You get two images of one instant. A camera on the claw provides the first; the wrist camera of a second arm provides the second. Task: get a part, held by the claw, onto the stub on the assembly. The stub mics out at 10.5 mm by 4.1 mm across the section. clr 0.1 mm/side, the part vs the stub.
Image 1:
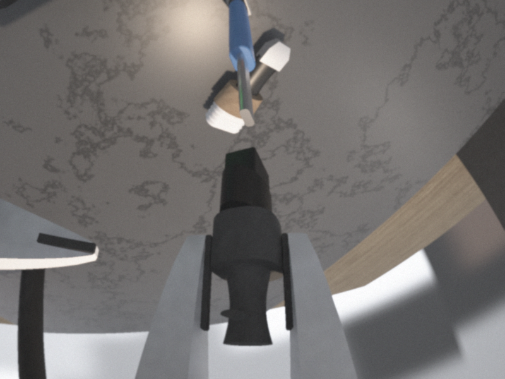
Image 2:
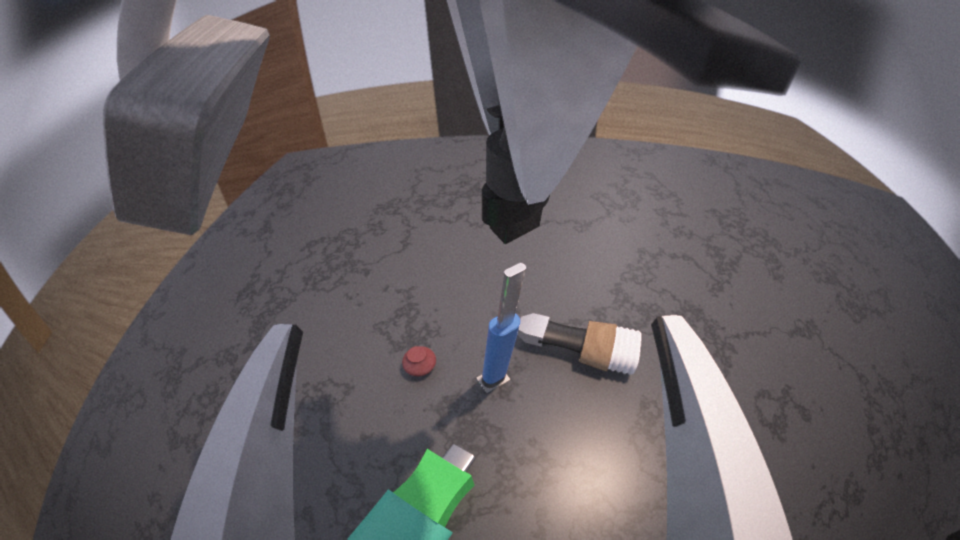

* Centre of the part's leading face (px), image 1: [248, 165]
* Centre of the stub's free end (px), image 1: [247, 118]
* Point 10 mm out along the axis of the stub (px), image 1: [248, 135]
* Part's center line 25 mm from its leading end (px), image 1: [248, 230]
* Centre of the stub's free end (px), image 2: [515, 269]
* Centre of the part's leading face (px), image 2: [514, 227]
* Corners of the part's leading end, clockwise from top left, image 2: [488, 227], [523, 210], [540, 226], [504, 245]
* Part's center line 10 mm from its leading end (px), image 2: [516, 208]
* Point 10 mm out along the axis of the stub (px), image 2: [518, 254]
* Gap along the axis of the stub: 27.7 mm
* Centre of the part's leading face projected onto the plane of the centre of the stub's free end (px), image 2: [507, 273]
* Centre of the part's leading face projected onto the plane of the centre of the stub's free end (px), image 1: [244, 110]
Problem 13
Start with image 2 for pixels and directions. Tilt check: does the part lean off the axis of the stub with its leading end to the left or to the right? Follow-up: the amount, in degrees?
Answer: Right, 1.9 degrees
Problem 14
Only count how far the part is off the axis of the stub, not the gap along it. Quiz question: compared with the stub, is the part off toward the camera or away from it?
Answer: Toward it
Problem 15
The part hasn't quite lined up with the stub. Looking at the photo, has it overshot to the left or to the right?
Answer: It has overshot to the left.
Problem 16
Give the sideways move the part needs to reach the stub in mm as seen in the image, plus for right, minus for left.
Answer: +3.2 mm
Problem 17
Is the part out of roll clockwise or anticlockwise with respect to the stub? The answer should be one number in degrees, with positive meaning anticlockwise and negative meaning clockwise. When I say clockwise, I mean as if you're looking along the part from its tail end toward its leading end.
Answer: 1.5
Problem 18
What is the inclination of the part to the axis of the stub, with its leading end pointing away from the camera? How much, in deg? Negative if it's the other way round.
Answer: 4.7
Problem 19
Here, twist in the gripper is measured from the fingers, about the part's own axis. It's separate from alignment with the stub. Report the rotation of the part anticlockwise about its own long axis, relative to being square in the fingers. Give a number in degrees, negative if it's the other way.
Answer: 17.0
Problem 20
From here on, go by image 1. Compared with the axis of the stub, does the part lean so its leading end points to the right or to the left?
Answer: Right
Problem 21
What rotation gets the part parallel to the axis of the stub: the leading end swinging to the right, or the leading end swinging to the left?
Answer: Left
